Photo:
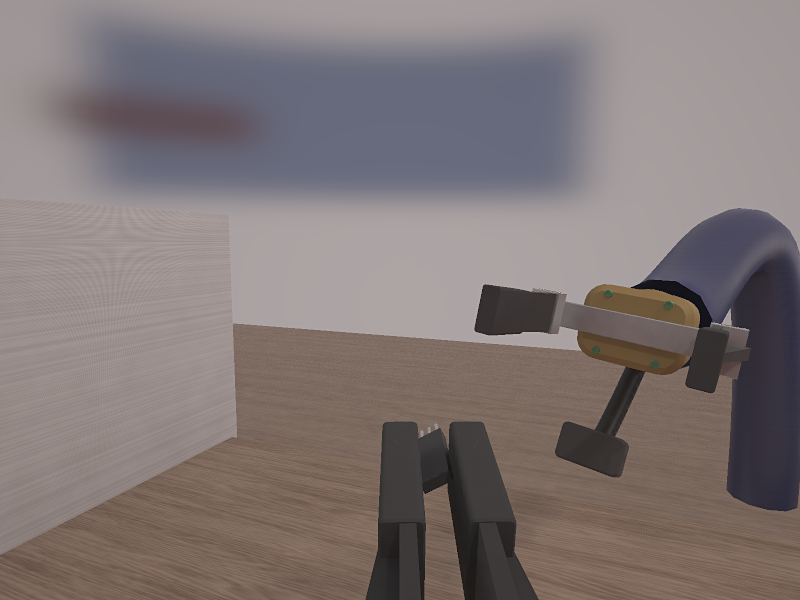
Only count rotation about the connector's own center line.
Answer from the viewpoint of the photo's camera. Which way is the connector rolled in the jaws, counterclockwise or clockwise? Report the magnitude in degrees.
counterclockwise, 28°
